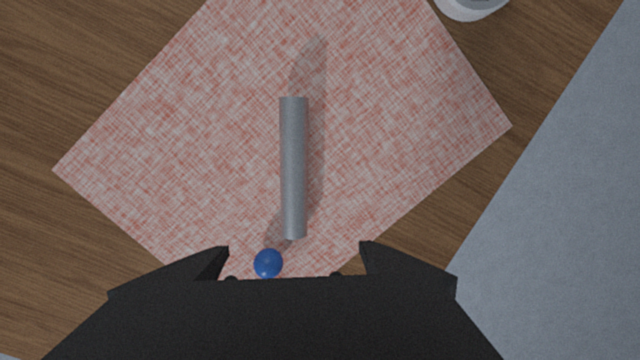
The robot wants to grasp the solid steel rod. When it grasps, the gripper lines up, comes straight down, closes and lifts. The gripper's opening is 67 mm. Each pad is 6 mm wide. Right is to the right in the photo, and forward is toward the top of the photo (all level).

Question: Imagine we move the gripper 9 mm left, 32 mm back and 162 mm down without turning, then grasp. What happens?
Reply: It swings in the fingers, since they grip too far from its center of mass.

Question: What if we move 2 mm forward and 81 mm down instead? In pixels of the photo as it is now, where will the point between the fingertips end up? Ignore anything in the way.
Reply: [300, 198]
